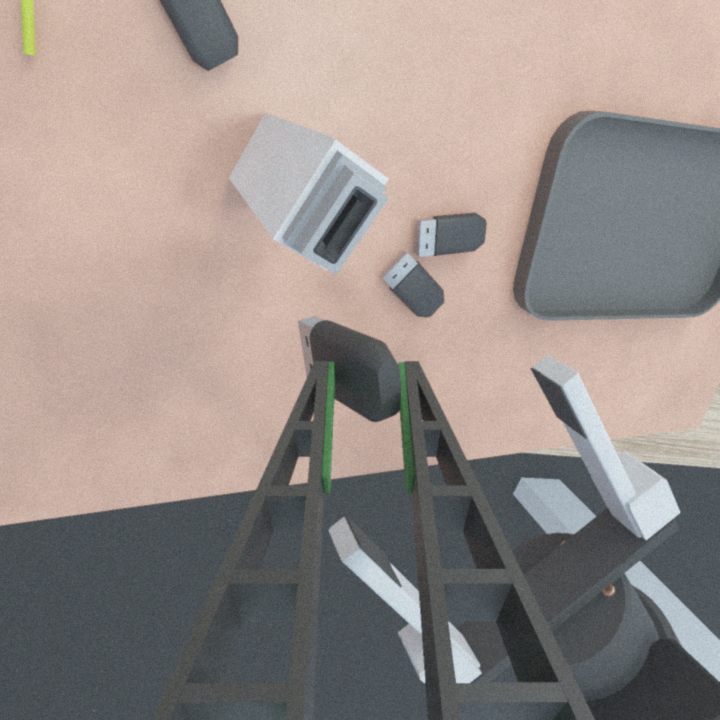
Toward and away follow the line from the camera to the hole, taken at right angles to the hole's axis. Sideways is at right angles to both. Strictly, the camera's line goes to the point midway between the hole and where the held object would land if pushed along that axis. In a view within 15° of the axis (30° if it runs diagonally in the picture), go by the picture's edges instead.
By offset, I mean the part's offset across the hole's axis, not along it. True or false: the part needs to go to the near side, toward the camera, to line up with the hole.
True
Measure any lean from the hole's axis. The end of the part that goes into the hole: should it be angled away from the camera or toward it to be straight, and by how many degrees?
Toward the camera, 4.1°
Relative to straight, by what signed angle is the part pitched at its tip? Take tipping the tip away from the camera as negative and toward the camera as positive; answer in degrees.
-4.1°
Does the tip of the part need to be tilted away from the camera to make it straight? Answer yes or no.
no
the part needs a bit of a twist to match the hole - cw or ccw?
cw
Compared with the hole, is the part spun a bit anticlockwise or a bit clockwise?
anticlockwise
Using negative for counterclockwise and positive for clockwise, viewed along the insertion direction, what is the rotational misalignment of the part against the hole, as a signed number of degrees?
-37.8°
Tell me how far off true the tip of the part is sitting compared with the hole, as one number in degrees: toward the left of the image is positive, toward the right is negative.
21.1°
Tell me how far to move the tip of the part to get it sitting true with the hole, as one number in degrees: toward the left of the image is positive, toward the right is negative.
-21.1°
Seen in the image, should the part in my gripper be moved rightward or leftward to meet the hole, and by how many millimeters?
Rightward, 26.6 mm
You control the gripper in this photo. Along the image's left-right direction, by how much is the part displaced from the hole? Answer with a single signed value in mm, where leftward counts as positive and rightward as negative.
+26.6 mm
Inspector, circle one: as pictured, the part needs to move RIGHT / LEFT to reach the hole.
Right
